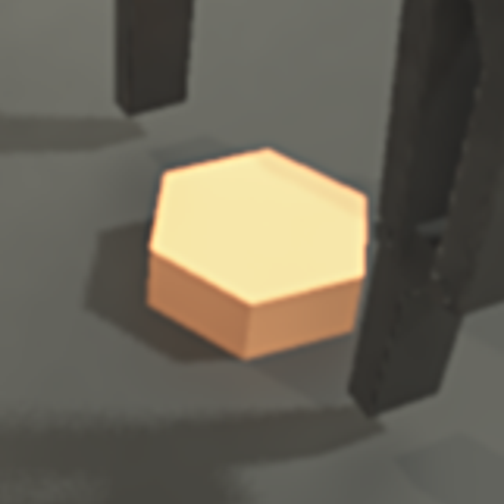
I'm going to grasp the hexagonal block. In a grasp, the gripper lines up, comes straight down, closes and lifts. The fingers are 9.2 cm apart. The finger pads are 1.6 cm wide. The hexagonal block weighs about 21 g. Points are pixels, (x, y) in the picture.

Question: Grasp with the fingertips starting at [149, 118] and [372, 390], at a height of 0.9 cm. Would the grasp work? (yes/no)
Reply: yes
